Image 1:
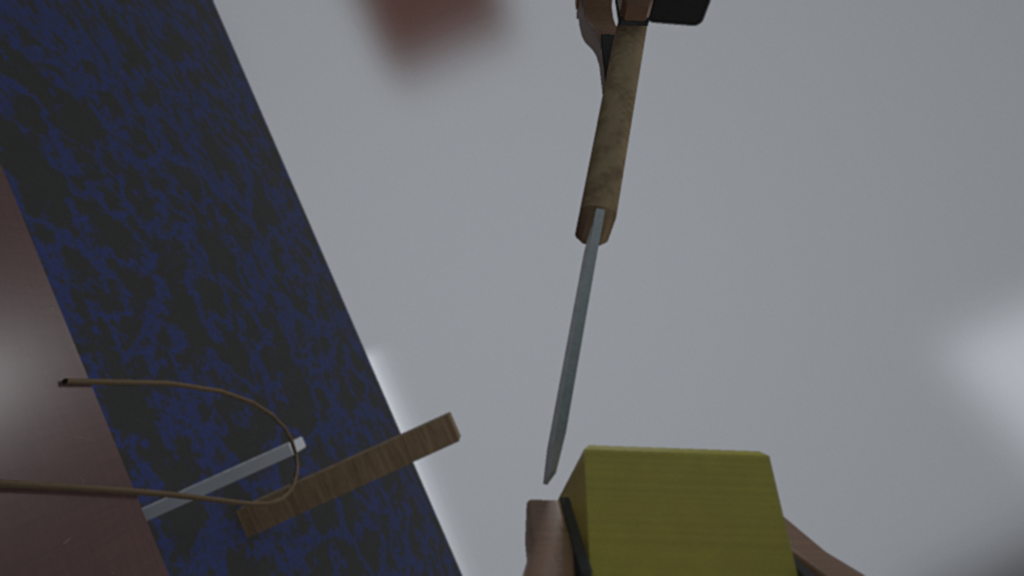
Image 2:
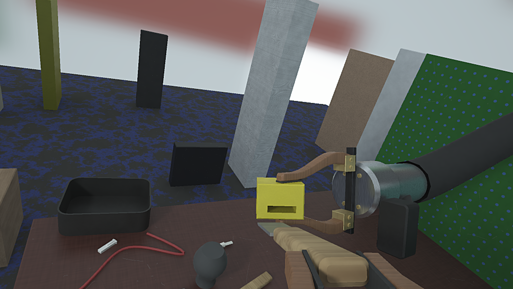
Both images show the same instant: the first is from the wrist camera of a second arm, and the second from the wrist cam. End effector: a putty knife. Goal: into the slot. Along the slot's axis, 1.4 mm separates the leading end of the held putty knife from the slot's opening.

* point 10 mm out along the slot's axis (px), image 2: (283, 212)
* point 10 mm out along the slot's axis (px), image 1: (610, 424)

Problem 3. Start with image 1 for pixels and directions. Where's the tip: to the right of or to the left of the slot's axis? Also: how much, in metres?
left, 0.0132 m

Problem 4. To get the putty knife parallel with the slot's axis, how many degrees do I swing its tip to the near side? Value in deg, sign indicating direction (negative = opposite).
5

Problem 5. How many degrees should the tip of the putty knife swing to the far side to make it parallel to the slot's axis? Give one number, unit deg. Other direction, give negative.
-5
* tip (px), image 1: (548, 478)
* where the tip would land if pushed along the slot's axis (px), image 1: (549, 485)
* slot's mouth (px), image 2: (281, 209)

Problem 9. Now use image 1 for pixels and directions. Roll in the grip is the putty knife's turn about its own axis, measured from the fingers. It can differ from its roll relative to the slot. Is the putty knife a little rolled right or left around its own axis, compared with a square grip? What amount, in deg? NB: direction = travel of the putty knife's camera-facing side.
right, 1°

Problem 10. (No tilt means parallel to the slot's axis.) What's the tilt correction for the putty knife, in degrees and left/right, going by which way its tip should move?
12° right

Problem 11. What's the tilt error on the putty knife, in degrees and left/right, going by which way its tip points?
12° left
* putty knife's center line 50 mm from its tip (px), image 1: (585, 276)
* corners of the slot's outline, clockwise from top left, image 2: (267, 205), (296, 206), (296, 213), (267, 212)

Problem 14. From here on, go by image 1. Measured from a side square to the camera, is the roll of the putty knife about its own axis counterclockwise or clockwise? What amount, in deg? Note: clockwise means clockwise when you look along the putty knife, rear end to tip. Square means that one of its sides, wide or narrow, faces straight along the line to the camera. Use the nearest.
counterclockwise, 4°

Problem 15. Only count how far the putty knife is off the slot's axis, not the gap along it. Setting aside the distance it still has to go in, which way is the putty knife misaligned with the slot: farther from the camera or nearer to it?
Farther

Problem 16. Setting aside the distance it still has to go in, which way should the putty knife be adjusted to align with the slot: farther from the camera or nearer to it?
Nearer
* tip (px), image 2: (269, 223)
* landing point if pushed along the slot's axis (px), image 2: (269, 222)
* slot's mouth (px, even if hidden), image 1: (614, 474)
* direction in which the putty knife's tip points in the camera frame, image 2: [-0.12, 0.17, 0.98]
